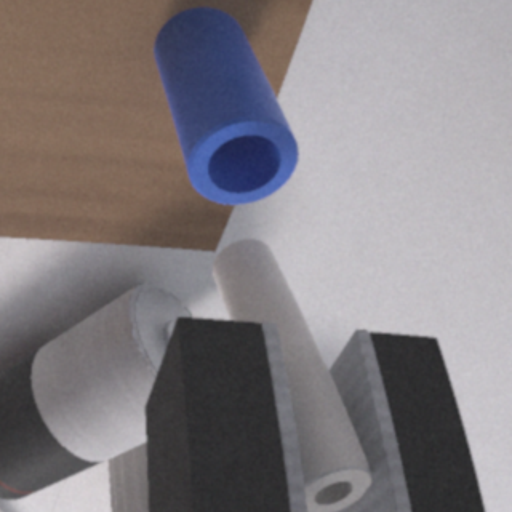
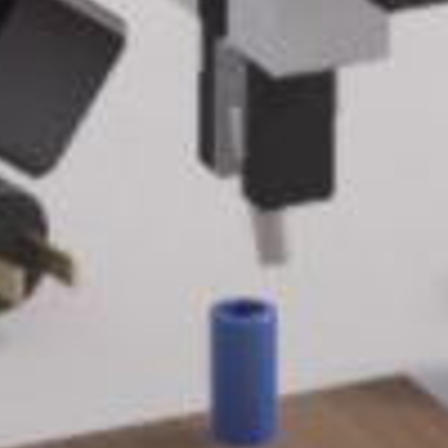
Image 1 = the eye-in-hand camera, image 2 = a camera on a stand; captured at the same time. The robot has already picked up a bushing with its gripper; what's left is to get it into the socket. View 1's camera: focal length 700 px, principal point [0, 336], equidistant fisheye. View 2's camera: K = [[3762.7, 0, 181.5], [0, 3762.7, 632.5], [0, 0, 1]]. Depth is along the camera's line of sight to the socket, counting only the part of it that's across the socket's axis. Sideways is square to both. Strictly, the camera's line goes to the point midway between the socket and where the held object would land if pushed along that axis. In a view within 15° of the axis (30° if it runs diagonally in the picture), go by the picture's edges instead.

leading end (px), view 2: [277, 259]
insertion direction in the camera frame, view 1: [0.01, -0.81, 0.59]
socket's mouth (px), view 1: [244, 165]
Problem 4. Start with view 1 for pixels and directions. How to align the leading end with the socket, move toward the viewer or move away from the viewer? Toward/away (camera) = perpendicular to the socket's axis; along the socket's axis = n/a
toward
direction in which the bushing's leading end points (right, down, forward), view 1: [-0.02, -0.70, 0.72]
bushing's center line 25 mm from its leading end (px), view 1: [321, 458]
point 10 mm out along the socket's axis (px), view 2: [242, 255]
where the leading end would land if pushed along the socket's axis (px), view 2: [277, 302]
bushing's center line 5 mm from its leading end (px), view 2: [272, 233]
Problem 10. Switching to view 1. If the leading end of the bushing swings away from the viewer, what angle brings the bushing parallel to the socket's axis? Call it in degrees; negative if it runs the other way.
-8
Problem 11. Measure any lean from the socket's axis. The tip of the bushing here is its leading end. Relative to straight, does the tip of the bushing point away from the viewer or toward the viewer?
away
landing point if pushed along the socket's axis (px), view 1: [228, 211]
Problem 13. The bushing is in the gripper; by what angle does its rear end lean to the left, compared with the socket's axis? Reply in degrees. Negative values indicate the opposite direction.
-6
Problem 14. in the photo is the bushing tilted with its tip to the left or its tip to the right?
left
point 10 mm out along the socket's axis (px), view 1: [267, 232]
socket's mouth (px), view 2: [242, 308]
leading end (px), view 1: [243, 265]
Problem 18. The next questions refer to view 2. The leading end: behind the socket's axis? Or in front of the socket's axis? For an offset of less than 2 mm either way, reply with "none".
behind
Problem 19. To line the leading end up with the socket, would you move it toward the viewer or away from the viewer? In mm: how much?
toward, 3.0 mm
